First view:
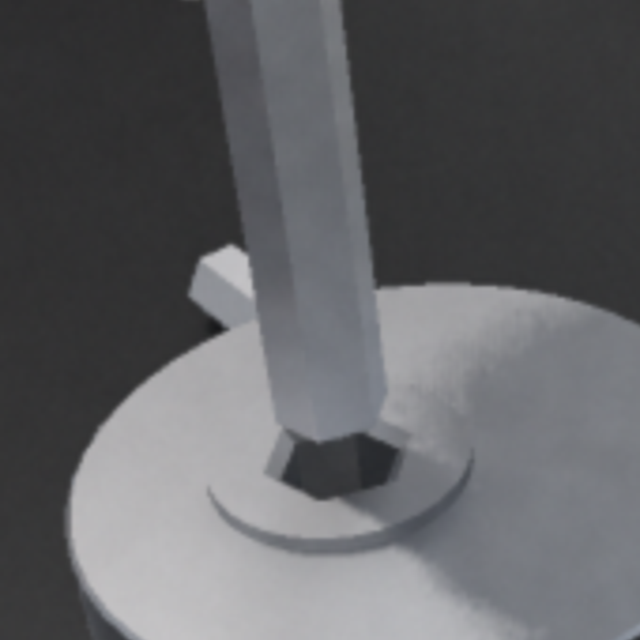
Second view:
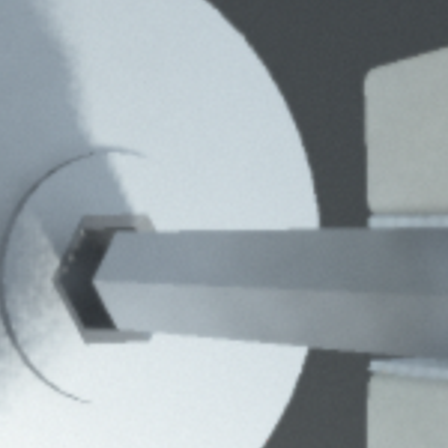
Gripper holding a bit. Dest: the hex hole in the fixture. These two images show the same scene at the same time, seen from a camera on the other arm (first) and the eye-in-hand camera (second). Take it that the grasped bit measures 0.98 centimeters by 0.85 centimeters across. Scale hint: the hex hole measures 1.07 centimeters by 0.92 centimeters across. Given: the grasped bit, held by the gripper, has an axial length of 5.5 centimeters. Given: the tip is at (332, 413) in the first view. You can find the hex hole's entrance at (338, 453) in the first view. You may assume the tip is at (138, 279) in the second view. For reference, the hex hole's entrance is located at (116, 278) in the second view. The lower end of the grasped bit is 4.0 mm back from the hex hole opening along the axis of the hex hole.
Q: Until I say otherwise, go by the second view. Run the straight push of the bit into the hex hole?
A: Yes. It's lined up and straight, so guide it straight in.
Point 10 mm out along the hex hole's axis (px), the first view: (324, 353)
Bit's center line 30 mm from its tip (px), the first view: (283, 71)
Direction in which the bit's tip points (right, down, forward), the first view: [0.11, 0.72, 0.69]
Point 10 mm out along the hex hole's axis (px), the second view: (172, 278)
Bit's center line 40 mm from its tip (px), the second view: (419, 290)
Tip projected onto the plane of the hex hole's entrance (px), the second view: (116, 279)
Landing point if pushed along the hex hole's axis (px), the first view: (338, 453)
